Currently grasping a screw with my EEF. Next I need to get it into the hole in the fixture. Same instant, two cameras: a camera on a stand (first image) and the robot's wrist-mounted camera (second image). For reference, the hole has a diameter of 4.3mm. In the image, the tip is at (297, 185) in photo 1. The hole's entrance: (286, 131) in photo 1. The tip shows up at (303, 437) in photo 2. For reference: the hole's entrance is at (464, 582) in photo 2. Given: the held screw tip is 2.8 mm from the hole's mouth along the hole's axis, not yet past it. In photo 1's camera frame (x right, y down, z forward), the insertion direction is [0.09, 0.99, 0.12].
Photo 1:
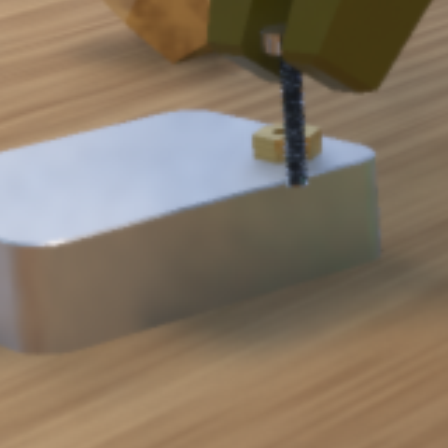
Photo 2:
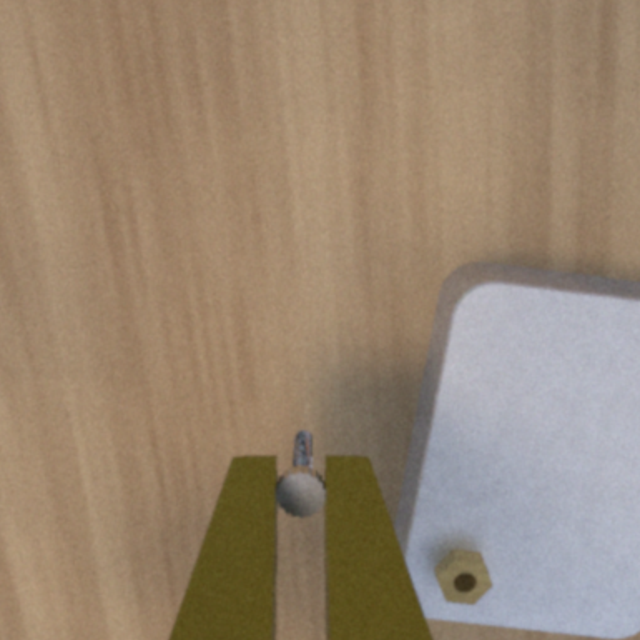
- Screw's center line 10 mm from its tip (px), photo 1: (293, 110)
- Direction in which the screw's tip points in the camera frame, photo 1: [0.08, 0.99, 0.13]
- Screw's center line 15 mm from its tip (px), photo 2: (301, 477)
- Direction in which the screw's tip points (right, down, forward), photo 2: [0.02, -0.38, 0.92]
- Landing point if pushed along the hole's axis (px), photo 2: (303, 431)
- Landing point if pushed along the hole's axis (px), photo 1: (299, 206)
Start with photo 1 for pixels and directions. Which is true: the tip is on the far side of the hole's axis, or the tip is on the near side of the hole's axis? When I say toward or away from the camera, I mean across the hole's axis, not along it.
Near side
